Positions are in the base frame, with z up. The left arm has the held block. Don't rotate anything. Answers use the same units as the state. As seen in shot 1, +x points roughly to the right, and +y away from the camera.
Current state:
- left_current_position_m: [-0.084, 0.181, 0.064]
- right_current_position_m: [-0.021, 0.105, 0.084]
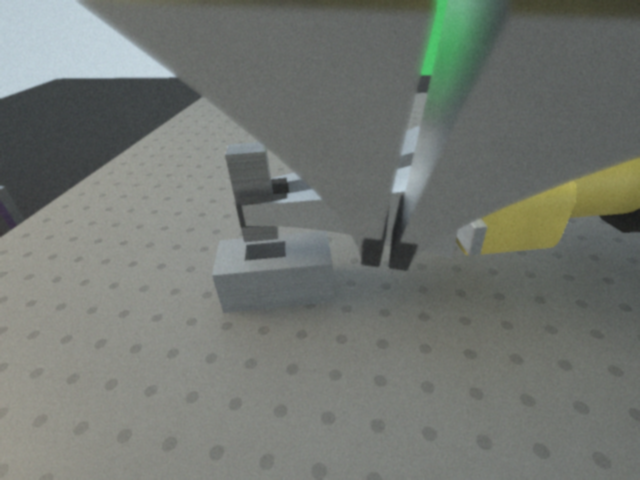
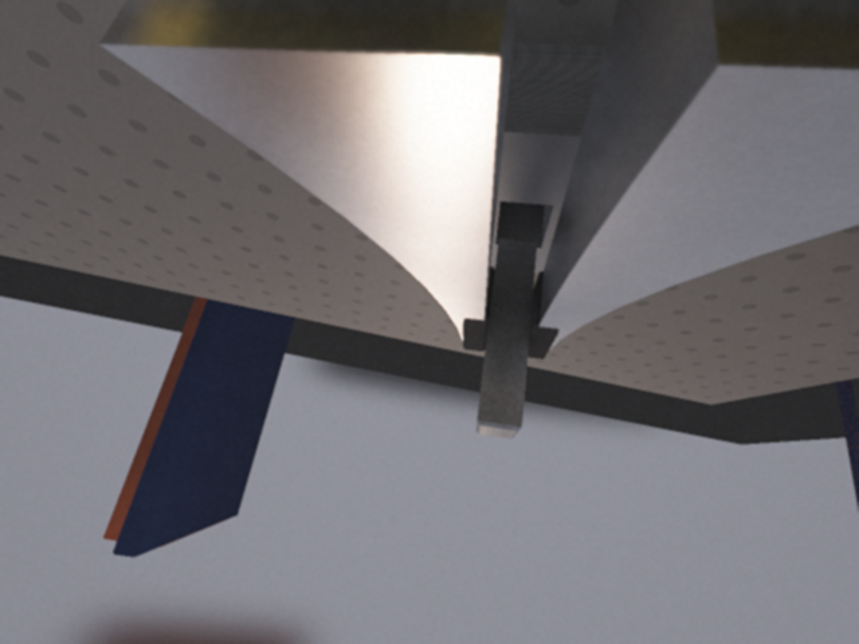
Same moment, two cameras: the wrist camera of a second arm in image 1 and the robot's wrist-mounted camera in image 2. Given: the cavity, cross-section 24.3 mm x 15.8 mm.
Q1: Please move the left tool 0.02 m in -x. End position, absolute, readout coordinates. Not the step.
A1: [-0.104, 0.181, 0.064]

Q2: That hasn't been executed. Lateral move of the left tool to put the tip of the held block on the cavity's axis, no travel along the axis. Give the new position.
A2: [-0.083, 0.180, 0.064]
